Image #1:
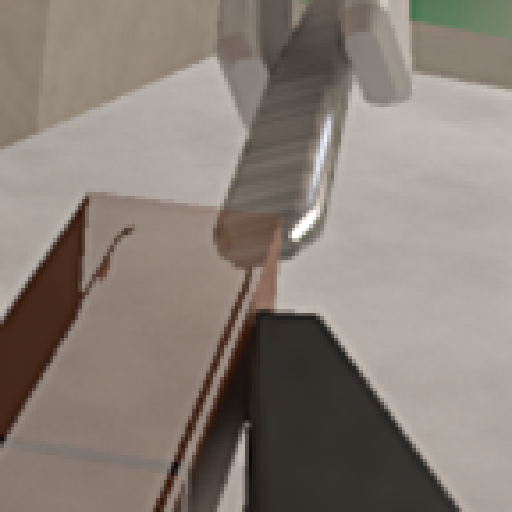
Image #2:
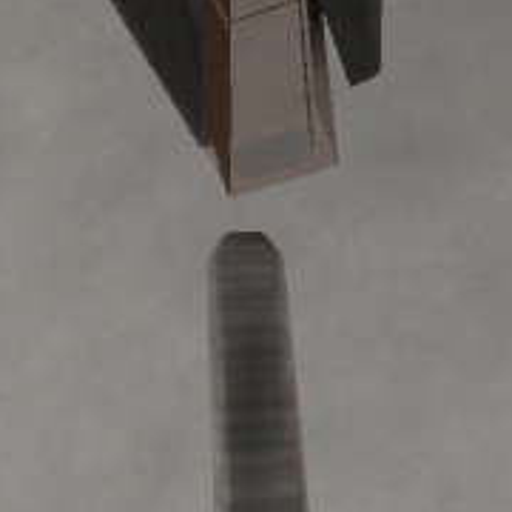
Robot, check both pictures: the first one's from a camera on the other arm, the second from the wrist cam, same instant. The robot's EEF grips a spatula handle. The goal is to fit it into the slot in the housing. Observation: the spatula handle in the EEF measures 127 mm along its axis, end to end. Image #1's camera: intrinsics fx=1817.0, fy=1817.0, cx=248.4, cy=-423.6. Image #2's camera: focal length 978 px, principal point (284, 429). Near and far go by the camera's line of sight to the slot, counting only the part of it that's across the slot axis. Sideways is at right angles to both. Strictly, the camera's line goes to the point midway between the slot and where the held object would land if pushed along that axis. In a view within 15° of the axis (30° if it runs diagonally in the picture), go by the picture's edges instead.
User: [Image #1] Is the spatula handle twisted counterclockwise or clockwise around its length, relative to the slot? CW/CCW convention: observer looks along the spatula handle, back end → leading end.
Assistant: clockwise

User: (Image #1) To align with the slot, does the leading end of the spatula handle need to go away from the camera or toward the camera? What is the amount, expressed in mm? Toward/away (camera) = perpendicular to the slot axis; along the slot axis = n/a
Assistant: toward, 0.7 mm

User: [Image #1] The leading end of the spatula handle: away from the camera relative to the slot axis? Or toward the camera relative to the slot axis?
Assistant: away

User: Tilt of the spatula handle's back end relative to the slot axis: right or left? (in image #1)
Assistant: left
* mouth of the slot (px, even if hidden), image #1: (180, 264)
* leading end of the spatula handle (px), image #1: (262, 250)
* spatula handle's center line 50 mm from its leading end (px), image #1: (315, 60)
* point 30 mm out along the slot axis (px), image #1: (244, 133)
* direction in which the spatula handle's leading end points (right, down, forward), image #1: [-0.12, 0.03, -0.99]
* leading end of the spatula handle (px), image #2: (243, 239)
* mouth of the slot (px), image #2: (271, 154)
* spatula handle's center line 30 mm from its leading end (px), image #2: (257, 445)
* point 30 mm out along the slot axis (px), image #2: (280, 345)
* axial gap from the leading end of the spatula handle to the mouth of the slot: 10.3 mm
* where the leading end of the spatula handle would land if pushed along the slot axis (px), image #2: (242, 179)
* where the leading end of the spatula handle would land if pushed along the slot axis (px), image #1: (241, 305)

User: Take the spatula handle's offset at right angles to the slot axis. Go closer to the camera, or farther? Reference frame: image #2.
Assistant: Closer.
